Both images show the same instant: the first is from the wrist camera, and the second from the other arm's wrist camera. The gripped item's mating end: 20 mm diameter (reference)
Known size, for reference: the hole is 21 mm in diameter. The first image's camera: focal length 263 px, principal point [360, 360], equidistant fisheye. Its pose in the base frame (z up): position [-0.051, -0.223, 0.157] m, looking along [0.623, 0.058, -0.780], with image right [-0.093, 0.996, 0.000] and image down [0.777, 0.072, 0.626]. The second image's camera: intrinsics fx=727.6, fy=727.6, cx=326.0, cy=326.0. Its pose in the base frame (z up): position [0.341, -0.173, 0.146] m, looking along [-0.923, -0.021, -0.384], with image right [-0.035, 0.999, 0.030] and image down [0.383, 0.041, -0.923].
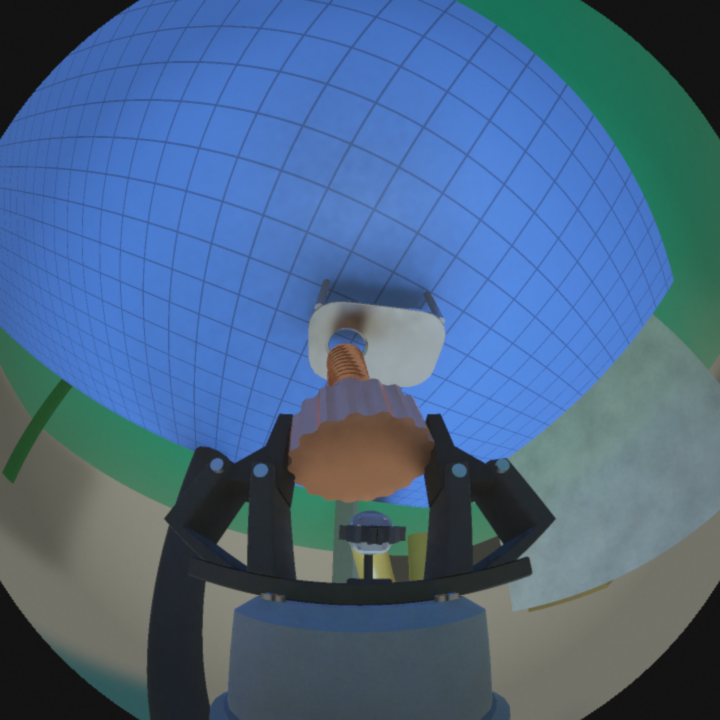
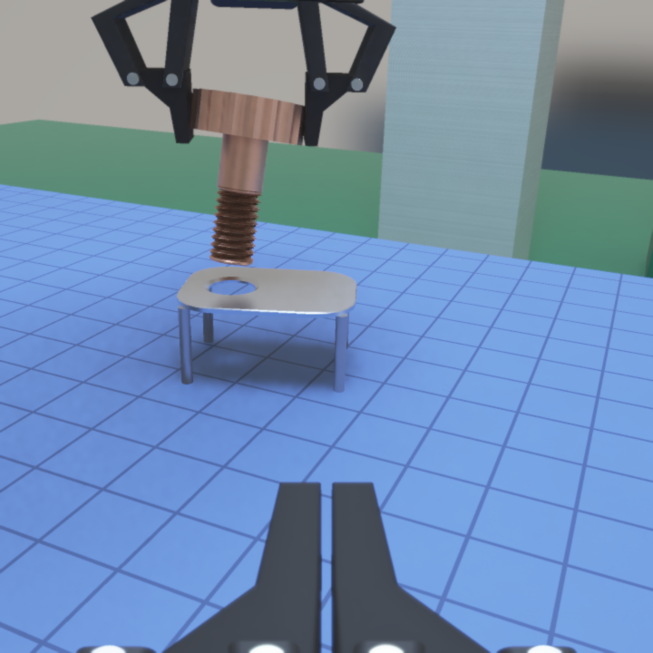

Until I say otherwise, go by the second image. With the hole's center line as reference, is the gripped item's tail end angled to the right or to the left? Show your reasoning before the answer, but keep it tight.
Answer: Tip at [230, 261]
50 mm back along its center line: [244, 145]
If it were straight, that would be at [228, 145]
The difference has a component of 16.7 px to the right
At about 2.41 px/mm, that's 16.7 / 2.41 = 6.9 mm
Its tail end leans asin(6.9 / 50) = 8° that way, so its tip points to the left
Final answer: Right
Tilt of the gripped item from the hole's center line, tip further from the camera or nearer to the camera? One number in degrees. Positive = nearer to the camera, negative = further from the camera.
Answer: 8
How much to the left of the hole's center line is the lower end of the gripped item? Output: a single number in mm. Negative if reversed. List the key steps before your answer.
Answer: Tip at [230, 261], hole at [232, 285]
Gap along the axis ≈ 11.3 mm
Pushed straight in, it lands at [231, 285]
Its miss has a component of 0.6 px to the left
Scale that way ≈ 2.26 px/mm
Offset = 0.6 / 2.26 = 0.3 mm
Final answer: 0.3
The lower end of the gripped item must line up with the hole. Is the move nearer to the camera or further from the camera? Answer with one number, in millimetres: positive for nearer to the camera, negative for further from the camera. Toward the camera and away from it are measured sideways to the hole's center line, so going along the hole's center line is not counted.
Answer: 0.0
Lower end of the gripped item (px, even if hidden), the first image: [345, 359]
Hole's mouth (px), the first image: [346, 346]
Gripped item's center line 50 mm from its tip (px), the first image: [356, 425]
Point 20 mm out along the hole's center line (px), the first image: [344, 369]
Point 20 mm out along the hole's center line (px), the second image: [231, 242]
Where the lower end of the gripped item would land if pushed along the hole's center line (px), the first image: [345, 346]
